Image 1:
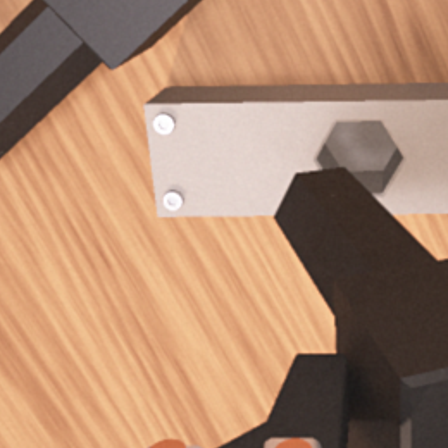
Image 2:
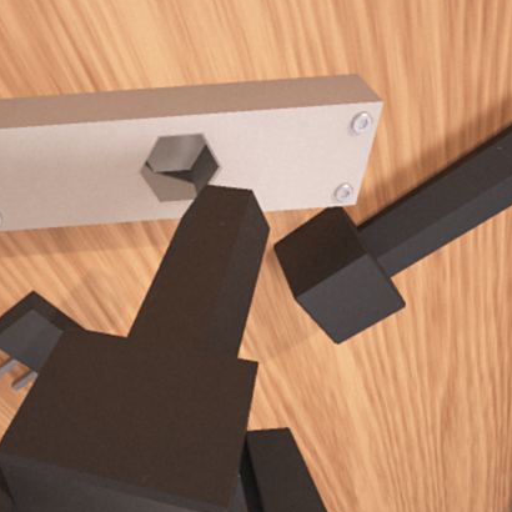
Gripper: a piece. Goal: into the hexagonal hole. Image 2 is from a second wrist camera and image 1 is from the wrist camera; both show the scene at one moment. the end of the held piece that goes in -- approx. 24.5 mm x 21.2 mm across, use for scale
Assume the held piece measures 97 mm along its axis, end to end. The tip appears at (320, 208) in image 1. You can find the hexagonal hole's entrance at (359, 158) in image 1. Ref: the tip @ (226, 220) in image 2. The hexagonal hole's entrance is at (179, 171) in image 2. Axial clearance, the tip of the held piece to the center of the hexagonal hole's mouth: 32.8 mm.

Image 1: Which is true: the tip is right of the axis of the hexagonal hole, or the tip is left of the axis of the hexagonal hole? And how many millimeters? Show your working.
Tip at (320, 208), hexagonal hole at (359, 158)
Gap along the axis ≈ 32.8 mm
Pushed straight in, it lands at (329, 166)
Its miss has a component of 28.2 px left
Scale that way ≈ 3.48 px/mm
Offset = 28.2 / 3.48 = 8.1 mm
Answer: 8.1 mm left
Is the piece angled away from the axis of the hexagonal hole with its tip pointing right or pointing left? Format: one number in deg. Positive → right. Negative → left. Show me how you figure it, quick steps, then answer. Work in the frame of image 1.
Tip at (320, 208)
50 mm back along its center line: (393, 301)
If it were straight, that would be at (297, 308)
The difference has a component of 94.2 px right
At about 5.31 px/mm, that's 94.2 / 5.31 = 17.7 mm
Its tail end leans asin(17.7 / 50) = 21° that way, so its tip points left
Answer: -21
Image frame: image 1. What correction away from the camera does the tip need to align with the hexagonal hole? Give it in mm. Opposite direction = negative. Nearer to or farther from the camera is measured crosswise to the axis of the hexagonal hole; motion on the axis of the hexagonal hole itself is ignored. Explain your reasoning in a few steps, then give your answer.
Image 1: tip at (320, 208), hexagonal hole at (359, 158)
Image 2: tip at (226, 220), hexagonal hole at (179, 171)
Let g be the gap along the axis, d the offset away from image 1's camera, and s the offset to the right in image 1
s ≈ -8.1 mm
In image 1 it looks 13.3 mm out along the axis: 0.31 g + 0.95 d + 0.06 s = 13.3
In image 2 it looks 15.8 mm out along the axis: 0.48 g - 0.79 d - 0.37 s = 15.8
Solving: g = 32.9 mm, d = 3.8 mm
Answer: -3.8
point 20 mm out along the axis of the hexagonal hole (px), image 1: (356, 182)
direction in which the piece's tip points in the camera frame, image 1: [-0.35, -0.32, 0.88]
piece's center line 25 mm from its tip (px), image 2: (206, 274)
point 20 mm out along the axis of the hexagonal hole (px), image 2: (188, 204)
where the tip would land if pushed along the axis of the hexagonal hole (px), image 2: (207, 162)
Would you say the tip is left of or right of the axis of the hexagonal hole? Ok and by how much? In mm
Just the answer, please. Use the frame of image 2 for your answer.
8.9 mm right
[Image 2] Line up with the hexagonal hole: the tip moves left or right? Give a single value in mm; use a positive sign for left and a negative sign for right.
8.9
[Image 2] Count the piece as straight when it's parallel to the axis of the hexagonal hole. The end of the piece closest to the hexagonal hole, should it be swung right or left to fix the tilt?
It should be swung left.
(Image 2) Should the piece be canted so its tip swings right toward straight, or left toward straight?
Left
